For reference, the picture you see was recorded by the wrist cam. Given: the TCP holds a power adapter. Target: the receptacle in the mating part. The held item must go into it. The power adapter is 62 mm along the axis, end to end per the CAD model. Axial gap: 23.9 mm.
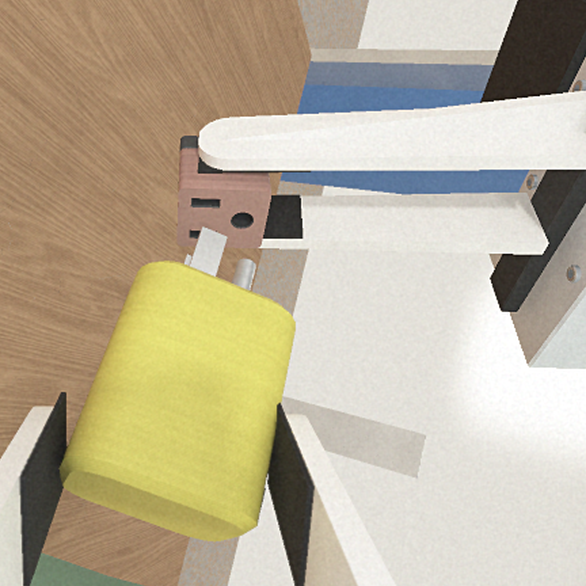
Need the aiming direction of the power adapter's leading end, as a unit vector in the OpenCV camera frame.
[0.27, -0.81, 0.52]
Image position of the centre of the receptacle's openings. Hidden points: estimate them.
(221, 220)
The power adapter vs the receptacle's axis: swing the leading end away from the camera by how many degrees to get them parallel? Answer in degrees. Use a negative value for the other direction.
4
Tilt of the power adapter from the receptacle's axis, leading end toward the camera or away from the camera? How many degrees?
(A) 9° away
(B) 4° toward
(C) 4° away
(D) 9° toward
B
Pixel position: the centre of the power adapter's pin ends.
(225, 254)
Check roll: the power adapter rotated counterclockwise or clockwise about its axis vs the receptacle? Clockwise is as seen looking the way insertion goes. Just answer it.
Clockwise
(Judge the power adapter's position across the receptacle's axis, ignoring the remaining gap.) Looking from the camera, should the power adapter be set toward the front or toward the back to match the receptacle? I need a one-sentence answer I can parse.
It should be set toward the back.
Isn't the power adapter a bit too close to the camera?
Yes
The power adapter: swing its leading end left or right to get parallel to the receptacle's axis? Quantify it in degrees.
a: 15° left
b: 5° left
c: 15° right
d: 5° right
a
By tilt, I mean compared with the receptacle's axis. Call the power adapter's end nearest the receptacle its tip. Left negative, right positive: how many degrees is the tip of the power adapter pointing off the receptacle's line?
15°
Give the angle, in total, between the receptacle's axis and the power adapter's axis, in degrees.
16°
